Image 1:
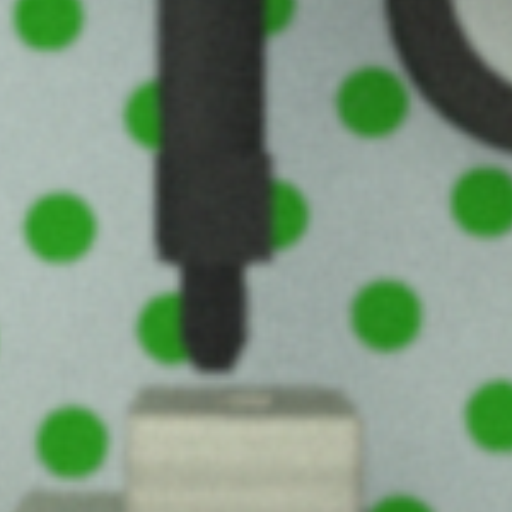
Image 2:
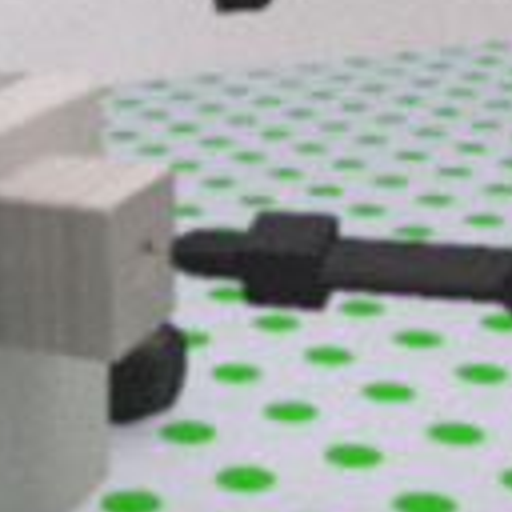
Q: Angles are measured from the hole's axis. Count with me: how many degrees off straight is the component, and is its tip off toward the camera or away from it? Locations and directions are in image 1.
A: 2.5 degrees, away from the camera.
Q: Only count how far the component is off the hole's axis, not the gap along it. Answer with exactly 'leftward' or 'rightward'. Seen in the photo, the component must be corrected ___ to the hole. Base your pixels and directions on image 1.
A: rightward
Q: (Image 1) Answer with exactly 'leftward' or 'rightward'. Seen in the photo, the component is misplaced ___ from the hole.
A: leftward
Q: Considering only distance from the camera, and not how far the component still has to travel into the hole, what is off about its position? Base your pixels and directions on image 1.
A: It is too close to the camera
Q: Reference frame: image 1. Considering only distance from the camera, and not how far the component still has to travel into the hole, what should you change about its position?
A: Move it farther from the camera
